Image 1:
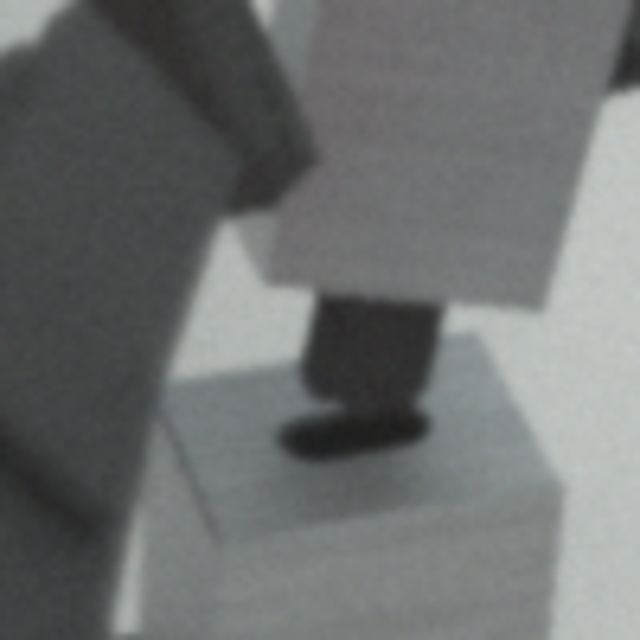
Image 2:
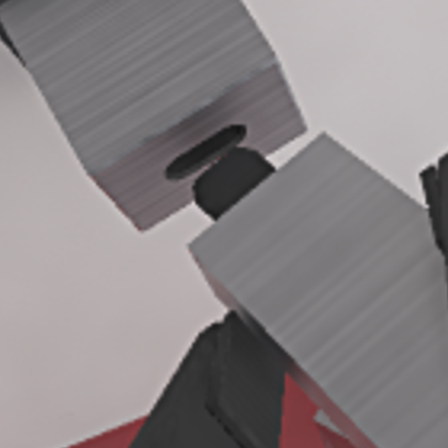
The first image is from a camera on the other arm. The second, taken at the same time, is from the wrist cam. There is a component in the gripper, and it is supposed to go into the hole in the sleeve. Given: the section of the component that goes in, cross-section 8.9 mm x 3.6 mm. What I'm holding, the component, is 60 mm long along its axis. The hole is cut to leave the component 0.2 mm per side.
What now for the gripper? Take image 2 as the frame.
Tilt the component's tail end 13° to the left and 13° away from the viewer, pivoting on its tip. Roll it 6° anticlockwise, as seen from its tail end. Then guide it straight in.
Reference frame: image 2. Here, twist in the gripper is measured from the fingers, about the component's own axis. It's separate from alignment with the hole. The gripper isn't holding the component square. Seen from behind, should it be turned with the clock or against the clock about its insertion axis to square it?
It should be turned against the clock.
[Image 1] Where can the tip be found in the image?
(359, 398)
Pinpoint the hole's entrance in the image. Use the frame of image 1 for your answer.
(354, 431)
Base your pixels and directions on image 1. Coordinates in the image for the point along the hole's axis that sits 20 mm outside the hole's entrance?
(371, 181)
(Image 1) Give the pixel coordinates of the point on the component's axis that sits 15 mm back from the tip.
(408, 184)
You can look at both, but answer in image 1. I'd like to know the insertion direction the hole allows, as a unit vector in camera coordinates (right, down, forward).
[-0.14, 0.87, 0.48]
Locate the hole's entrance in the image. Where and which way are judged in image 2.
(205, 152)
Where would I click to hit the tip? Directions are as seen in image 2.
(218, 171)
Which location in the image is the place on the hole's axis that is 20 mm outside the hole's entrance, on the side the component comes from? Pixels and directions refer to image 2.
(293, 299)
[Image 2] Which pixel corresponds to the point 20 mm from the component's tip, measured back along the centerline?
(333, 275)
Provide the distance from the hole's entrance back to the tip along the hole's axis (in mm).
3
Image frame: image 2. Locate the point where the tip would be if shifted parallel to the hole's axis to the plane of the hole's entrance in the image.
(207, 151)
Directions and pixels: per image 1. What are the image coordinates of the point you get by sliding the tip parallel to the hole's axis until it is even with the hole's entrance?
(357, 430)
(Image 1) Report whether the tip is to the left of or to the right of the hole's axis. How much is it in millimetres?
0 mm
